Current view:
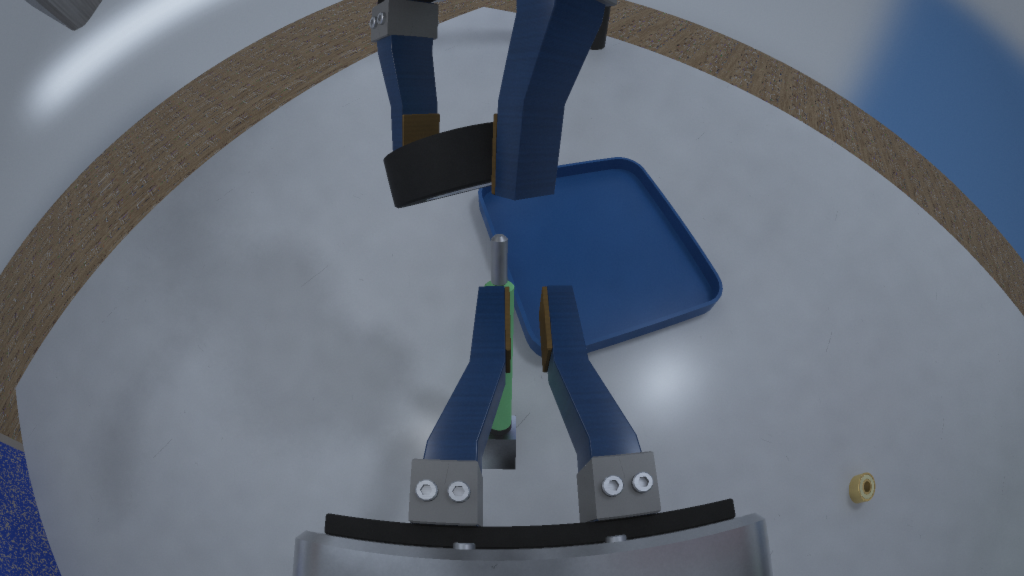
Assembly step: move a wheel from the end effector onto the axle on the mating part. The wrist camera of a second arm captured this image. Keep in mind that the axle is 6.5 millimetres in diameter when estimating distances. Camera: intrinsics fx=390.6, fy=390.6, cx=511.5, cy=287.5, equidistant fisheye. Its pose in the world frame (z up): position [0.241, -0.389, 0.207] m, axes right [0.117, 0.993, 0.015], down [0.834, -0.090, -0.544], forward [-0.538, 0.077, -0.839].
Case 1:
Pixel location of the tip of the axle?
(499, 235)
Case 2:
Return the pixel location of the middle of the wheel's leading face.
(467, 189)
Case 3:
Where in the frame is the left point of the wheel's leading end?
(397, 208)
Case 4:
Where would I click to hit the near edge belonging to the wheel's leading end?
(458, 189)
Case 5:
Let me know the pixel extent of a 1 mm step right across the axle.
2.6
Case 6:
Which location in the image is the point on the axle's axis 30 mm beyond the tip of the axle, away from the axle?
(500, 157)
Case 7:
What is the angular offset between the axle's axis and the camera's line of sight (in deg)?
71
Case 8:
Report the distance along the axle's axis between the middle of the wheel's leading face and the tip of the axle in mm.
18.4 mm
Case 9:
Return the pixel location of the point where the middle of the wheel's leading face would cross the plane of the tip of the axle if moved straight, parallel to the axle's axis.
(468, 237)
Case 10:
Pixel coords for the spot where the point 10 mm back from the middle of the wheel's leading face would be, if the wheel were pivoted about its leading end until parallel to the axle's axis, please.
(467, 162)
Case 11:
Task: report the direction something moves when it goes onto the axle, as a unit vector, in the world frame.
[0.50, -0.06, -0.86]
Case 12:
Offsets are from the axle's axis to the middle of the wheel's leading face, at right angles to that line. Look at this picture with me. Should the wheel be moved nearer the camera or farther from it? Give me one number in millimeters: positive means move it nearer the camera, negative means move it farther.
-2.4 mm
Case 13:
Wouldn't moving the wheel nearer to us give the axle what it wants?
No
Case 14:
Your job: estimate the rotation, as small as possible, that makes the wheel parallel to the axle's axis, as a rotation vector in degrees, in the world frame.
[-11, 14, -7]
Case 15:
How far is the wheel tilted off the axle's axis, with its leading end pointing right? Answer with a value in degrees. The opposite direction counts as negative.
13
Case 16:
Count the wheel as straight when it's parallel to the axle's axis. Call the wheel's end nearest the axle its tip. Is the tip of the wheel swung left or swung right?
It's swung right.
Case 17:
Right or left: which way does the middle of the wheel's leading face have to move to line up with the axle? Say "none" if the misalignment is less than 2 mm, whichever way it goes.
Right
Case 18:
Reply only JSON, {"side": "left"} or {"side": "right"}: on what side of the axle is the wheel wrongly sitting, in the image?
{"side": "left"}
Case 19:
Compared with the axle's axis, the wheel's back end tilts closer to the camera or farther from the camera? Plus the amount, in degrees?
13° farther
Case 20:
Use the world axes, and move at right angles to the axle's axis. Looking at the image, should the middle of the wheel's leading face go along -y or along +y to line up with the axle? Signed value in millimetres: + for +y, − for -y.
11.8
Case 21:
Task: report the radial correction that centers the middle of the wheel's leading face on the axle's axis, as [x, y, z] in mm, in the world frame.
[-1.2, 11.8, -1.6]
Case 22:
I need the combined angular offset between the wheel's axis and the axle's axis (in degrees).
19
